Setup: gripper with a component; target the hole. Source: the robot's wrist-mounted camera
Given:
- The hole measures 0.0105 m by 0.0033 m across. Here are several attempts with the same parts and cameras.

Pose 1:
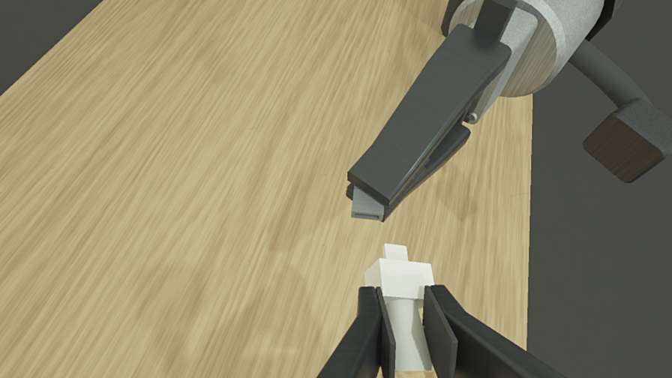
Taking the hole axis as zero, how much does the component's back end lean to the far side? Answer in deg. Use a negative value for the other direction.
-3

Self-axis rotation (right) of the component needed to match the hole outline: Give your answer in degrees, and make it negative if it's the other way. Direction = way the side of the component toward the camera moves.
-18

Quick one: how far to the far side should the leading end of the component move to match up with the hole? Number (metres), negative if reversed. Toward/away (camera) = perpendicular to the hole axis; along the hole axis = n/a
-0.006

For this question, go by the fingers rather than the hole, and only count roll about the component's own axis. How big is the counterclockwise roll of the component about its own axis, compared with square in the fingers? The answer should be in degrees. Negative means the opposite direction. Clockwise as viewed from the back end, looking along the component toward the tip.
-18
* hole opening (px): (366, 216)
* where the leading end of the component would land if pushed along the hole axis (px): (395, 223)

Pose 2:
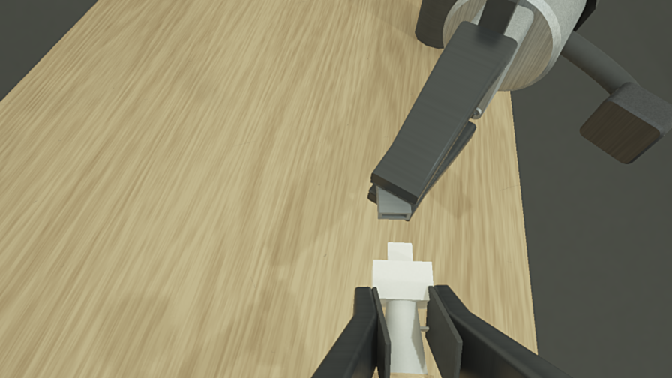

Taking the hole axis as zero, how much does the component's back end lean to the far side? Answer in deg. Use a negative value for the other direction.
2

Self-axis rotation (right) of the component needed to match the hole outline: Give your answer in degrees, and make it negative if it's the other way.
3

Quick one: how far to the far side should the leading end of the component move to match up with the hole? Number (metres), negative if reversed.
-0.004

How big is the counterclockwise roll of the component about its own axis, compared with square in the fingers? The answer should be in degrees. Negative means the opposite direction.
3
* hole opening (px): (394, 216)
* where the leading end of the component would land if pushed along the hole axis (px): (397, 219)

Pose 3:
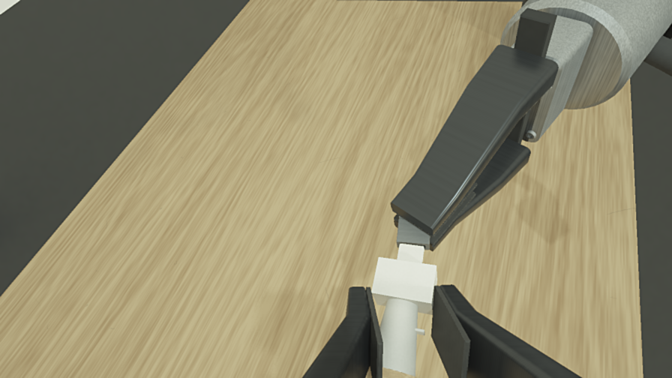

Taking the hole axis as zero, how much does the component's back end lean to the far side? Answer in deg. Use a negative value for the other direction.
0

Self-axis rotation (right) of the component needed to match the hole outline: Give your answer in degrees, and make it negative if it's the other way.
1

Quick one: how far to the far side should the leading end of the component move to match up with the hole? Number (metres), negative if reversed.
0.003

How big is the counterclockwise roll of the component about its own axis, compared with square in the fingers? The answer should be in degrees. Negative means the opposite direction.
15
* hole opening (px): (412, 245)
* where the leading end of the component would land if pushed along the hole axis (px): (412, 242)
